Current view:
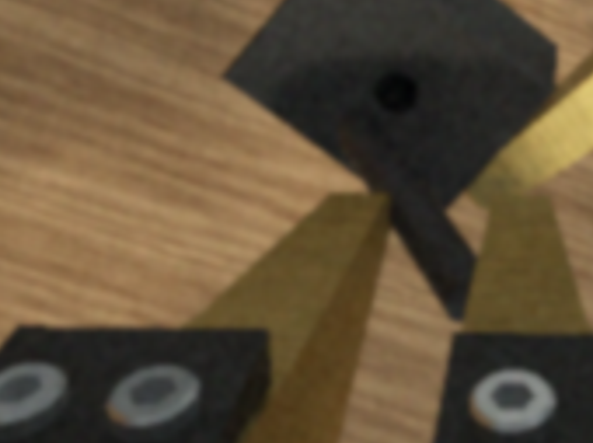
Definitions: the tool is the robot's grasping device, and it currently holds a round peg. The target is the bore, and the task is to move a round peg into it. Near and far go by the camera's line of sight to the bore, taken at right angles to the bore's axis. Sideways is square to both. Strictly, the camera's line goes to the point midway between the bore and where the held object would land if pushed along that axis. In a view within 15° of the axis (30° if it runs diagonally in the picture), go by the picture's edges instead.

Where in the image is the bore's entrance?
[396, 92]
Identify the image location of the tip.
[350, 119]
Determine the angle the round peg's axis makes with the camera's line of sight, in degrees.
39
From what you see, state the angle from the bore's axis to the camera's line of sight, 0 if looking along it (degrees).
26
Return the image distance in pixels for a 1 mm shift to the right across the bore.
7.4
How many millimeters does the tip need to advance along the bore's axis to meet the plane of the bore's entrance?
9 mm
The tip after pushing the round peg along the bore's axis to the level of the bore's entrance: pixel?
[364, 90]
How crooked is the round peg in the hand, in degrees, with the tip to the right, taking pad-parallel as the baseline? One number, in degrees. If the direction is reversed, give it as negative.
-32
